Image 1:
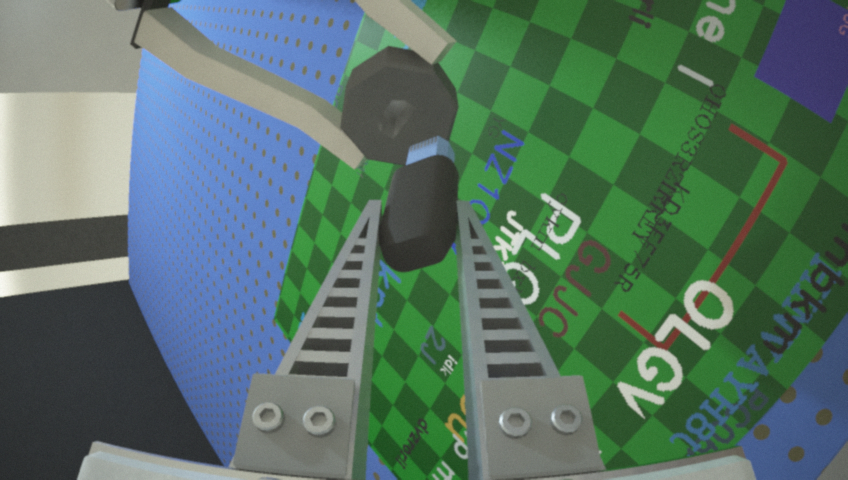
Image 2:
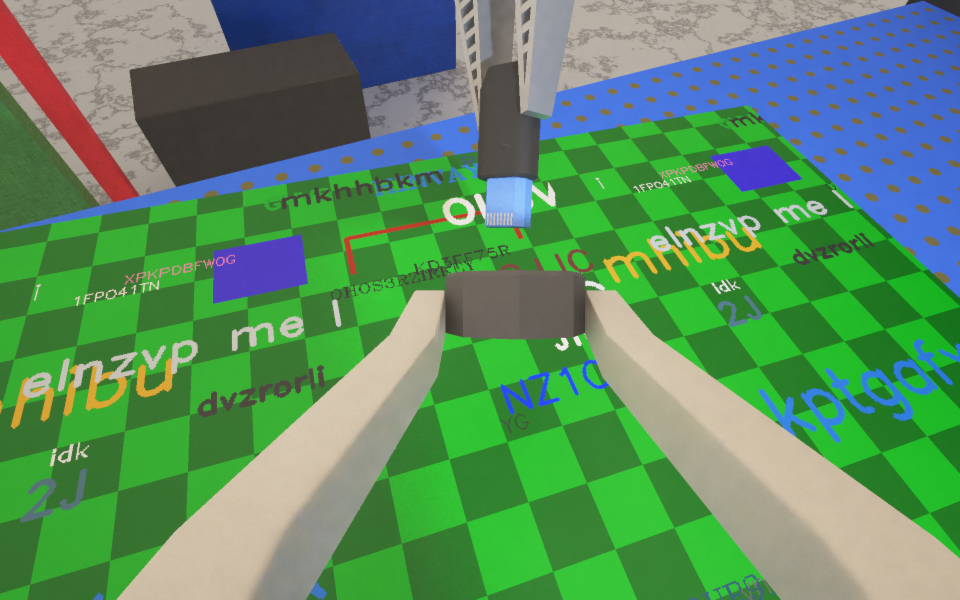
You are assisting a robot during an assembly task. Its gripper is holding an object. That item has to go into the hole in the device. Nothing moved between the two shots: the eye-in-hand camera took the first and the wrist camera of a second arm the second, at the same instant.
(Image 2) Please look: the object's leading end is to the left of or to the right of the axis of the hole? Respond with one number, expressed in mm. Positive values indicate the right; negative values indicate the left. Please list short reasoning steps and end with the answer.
Leading end at (505, 227), hole at (516, 272)
Gap along the axis ≈ 14.3 mm
Pushed straight in, it lands at (505, 274)
Its miss has a component of 11.9 px to the left
Scale that way ≈ 3.41 px/mm
Offset = 11.9 / 3.41 = 3.5 mm
Answer: -3.5
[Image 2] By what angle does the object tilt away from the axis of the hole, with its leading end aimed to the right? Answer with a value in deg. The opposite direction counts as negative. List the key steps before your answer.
Leading end at (505, 227)
30 mm back along its center line: (509, 125)
If it were straight, that would be at (505, 128)
The difference has a component of 4.2 px to the right
At about 3.33 px/mm, that's 4.2 / 3.33 = 1.3 mm
Its rear end leans asin(1.3 / 30) = 2° that way, so its leading end points to the left
Answer: -2
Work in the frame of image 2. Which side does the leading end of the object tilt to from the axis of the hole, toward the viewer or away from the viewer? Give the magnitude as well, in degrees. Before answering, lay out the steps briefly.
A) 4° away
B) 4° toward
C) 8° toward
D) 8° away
Leading end at (505, 227)
30 mm back along its center line: (509, 125)
If it were straight, that would be at (505, 128)
The difference has a component of 2.5 px toward the viewer
At about 1.14 px/mm, that's 2.5 / 1.14 = 2.2 mm
Its rear end leans asin(2.2 / 30) = 4° that way, so its leading end points away from the viewer
Answer: A
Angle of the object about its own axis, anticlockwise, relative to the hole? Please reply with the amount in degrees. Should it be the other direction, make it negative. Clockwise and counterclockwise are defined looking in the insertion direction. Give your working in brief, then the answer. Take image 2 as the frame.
Across its leading end, its midline runs from (486, 227) to (524, 227)
Matched to the hole, that would run from (483, 226) to (527, 228)
So it's rolled about 30° clockwise
Answer: -30
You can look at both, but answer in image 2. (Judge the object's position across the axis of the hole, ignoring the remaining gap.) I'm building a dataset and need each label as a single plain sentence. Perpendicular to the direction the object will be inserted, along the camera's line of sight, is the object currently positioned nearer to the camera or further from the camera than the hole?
It is positioned further from the camera.
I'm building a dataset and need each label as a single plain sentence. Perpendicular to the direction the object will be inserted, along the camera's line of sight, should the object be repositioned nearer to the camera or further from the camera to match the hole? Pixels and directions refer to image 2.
It should be repositioned nearer to the camera.
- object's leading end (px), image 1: (429, 150)
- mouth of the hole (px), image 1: (394, 117)
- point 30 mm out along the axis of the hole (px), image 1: (388, 167)
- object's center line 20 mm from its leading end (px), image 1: (423, 187)
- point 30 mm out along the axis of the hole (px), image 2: (517, 165)
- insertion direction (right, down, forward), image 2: [0.00, 1.00, 0.03]
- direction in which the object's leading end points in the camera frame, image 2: [-0.04, 0.99, 0.10]
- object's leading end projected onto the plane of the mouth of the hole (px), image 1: (428, 128)
